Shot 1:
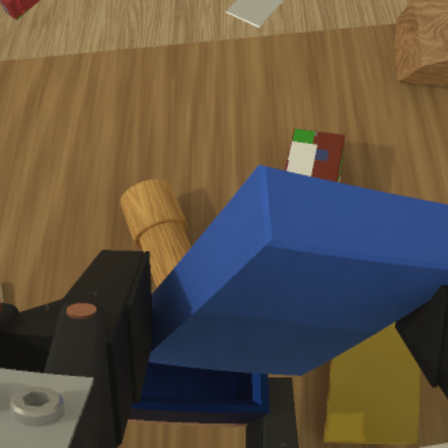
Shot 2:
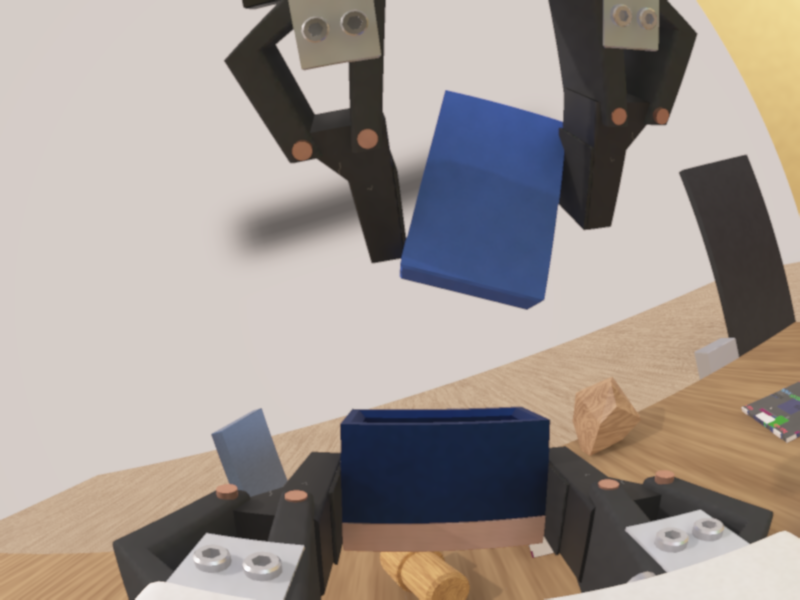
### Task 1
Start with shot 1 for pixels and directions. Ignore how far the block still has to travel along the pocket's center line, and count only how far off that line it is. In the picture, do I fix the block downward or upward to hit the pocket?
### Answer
Fix it upward in the picture.
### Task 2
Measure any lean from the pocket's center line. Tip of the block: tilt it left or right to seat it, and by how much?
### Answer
Right by 13.9°
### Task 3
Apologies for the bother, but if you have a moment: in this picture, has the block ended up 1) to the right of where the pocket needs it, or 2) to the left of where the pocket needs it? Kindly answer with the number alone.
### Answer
1
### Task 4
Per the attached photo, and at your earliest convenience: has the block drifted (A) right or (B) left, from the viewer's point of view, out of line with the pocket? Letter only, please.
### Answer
A
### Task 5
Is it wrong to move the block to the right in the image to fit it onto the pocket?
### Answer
Yes
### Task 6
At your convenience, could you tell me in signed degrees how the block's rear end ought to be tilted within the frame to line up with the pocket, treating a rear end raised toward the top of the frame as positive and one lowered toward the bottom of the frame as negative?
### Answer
-4.1°
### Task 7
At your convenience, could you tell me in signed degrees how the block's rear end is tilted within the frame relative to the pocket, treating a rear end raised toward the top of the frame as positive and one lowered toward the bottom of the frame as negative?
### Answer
+4.1°
